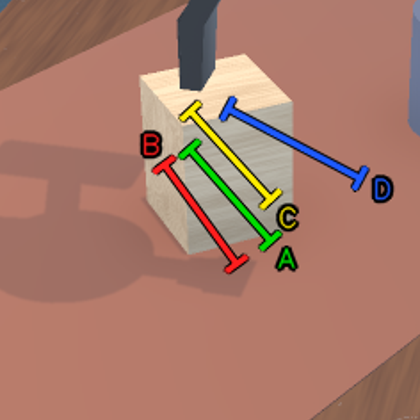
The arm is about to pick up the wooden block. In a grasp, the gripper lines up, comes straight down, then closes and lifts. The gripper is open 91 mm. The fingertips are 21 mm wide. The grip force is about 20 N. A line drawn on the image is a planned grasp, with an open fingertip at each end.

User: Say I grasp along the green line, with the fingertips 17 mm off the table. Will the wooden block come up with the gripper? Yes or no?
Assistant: Yes
